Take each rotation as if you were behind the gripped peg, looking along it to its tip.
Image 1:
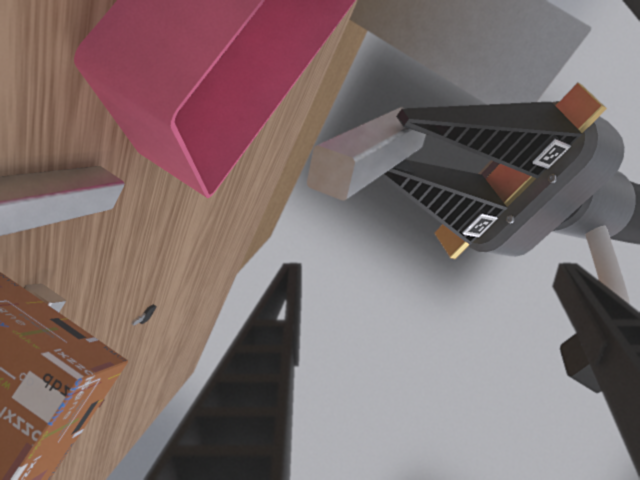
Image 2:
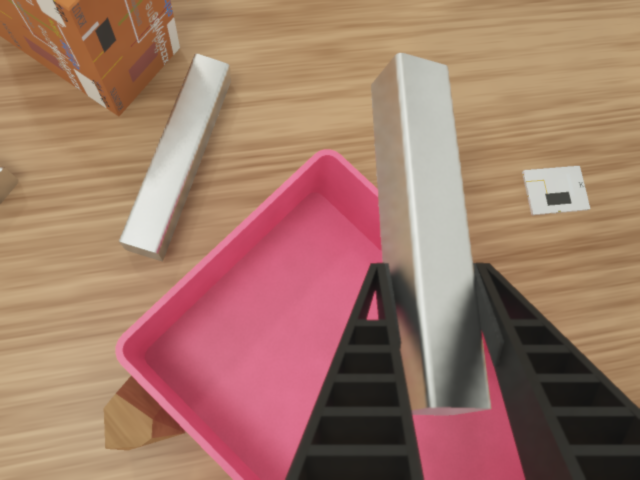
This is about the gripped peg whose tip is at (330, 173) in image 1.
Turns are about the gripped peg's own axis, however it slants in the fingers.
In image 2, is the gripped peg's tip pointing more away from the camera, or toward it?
Away
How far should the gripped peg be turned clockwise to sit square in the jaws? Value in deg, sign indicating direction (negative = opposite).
-23
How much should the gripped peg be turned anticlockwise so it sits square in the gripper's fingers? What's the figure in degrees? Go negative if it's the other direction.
23
